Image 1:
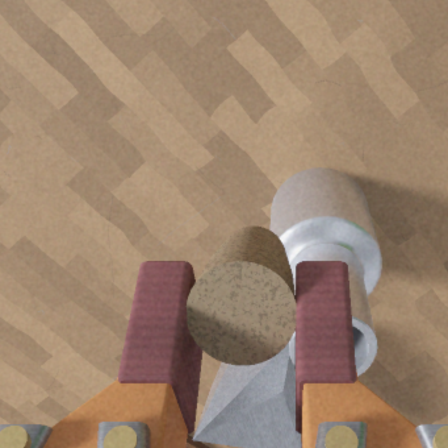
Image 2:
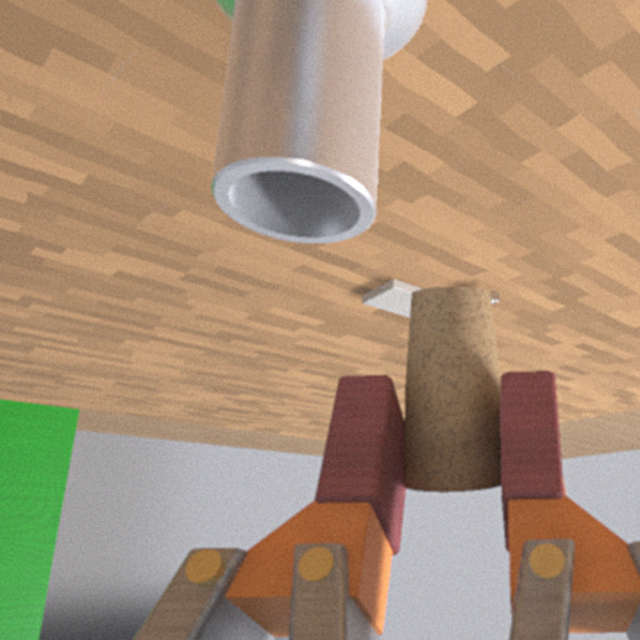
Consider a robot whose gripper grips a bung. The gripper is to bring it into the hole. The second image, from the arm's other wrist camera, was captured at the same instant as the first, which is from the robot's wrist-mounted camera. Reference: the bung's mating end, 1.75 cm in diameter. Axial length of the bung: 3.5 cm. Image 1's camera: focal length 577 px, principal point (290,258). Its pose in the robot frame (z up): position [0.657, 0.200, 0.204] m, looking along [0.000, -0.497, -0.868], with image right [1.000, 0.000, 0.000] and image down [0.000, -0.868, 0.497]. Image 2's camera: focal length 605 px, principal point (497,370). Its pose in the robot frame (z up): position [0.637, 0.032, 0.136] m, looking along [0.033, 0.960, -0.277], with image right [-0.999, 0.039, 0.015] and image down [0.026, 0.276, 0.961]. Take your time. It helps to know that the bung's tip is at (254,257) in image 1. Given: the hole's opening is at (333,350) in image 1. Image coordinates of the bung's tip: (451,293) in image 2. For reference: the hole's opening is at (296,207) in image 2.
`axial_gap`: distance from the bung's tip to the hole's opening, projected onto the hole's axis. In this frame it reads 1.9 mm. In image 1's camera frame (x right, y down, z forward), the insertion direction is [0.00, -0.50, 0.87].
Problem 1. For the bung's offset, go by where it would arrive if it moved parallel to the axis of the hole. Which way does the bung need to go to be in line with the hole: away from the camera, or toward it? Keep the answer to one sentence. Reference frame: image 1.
It needs to go away from the camera.
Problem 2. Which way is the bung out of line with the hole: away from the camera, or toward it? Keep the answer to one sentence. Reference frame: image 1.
It is out of line toward the camera.
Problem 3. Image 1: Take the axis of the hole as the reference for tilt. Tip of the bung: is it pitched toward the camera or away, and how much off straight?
Away, 14°
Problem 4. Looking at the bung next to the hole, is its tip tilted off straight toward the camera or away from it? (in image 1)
Its tip is tilted off away from the camera.
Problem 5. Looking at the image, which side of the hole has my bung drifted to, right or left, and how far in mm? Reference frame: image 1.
Left, 18.5 mm
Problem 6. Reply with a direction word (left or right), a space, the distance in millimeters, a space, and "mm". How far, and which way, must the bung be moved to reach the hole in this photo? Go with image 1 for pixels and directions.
right 18.5 mm
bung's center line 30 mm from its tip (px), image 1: (243,304)
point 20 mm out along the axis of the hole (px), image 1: (339,407)
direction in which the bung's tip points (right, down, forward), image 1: [0.00, -0.27, 0.96]
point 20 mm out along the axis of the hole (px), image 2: (285,340)
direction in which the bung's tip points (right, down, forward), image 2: [-0.02, -1.00, 0.04]
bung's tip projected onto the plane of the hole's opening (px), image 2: (451,284)
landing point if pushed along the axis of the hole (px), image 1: (254,253)
